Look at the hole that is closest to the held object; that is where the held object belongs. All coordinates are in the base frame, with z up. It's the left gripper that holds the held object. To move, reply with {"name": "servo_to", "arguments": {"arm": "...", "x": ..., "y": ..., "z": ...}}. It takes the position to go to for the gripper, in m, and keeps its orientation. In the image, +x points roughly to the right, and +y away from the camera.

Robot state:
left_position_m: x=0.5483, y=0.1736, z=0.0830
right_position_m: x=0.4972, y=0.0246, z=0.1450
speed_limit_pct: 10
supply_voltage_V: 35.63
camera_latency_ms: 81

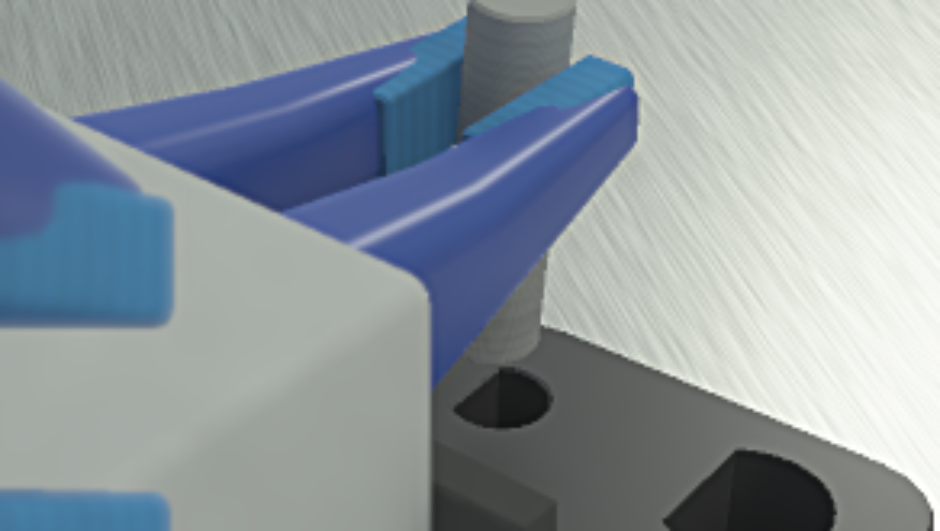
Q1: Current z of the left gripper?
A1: 0.0830 m
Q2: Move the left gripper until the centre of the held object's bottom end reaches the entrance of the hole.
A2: {"name": "servo_to", "arguments": {"arm": "left", "x": 0.5505, "y": 0.1758, "z": 0.0710}}
